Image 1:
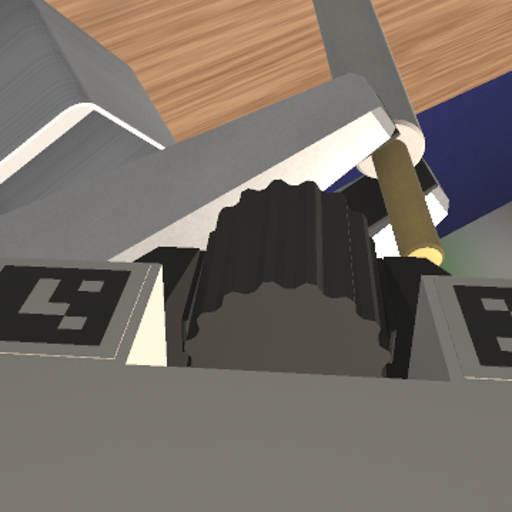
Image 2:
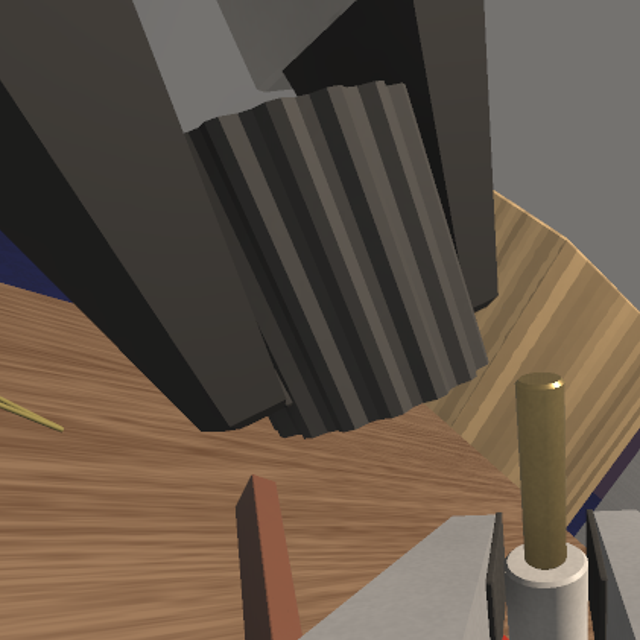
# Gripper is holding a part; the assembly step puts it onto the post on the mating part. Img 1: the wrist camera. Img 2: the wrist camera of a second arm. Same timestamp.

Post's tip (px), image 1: (423, 260)
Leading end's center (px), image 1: (290, 253)
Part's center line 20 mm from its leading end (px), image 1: (286, 344)
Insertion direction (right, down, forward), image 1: [-0.04, -0.68, 0.73]
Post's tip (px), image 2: (539, 378)
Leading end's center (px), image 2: (383, 390)
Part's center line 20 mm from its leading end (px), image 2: (298, 178)
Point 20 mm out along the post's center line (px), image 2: (533, 197)
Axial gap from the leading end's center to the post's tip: 3.3 mm
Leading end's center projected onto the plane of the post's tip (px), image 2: (388, 420)
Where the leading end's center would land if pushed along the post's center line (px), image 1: (288, 237)

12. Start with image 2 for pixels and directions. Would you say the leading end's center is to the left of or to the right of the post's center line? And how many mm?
Left, 18.1 mm

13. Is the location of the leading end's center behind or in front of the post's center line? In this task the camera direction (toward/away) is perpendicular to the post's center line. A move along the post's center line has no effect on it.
In front

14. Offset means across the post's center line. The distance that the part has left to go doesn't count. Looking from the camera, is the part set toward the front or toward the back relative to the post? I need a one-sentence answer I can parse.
It is set toward the front.

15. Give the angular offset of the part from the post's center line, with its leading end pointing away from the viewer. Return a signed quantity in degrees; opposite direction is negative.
-3

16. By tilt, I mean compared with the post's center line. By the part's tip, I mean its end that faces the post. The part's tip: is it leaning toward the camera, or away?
toward

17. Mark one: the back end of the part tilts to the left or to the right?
left

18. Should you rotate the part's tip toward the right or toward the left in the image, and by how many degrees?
Toward the left, 13°

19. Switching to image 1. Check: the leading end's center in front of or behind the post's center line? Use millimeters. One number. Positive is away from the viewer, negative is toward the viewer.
-10.7

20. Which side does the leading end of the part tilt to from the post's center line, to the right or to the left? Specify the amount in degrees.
Right, 4°
